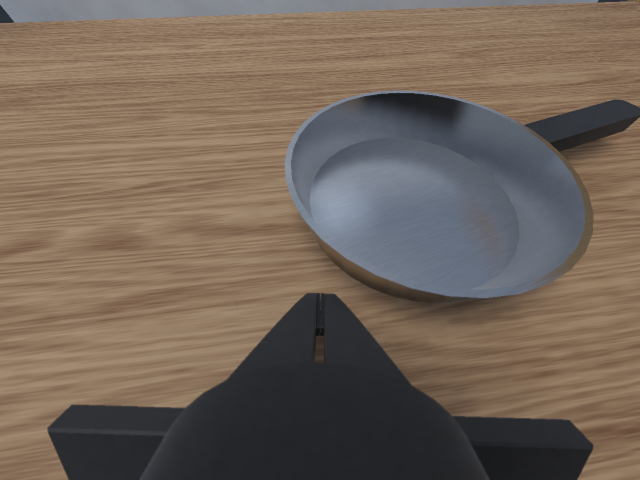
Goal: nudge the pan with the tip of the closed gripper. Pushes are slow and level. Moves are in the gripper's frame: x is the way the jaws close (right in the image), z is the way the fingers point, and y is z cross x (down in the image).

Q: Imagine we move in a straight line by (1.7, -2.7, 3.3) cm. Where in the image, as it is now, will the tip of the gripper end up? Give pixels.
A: (350, 229)

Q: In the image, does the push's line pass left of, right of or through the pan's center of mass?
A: Left of it

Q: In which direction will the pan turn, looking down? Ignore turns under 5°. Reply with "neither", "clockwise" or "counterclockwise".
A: clockwise

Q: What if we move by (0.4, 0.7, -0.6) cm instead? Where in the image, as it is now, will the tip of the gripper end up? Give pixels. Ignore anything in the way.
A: (328, 315)

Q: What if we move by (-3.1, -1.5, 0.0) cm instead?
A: (258, 268)
